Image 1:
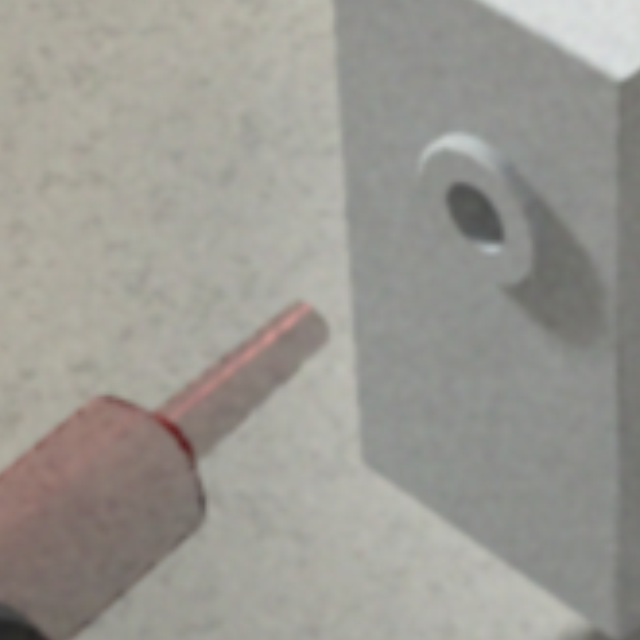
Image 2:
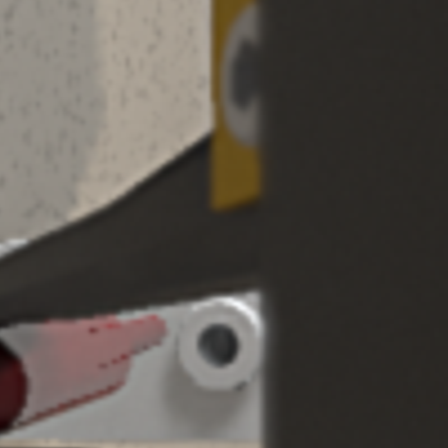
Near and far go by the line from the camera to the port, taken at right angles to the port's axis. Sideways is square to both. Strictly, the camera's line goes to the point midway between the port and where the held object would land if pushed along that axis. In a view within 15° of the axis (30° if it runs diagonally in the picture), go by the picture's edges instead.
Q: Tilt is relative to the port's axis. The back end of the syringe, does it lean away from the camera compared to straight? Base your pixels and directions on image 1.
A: No
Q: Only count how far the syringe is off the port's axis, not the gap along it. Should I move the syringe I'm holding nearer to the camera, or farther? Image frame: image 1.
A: I should move it nearer.
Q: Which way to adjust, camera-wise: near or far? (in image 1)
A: Near.
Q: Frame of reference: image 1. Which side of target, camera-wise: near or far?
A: Far.
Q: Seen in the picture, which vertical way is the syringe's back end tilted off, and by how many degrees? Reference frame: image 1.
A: Down, 4°
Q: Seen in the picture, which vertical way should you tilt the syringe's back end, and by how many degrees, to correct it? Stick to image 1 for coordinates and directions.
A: Up, 4°
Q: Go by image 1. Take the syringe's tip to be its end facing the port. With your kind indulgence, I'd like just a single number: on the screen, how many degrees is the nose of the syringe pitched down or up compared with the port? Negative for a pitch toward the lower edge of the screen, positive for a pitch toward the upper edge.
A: +4°
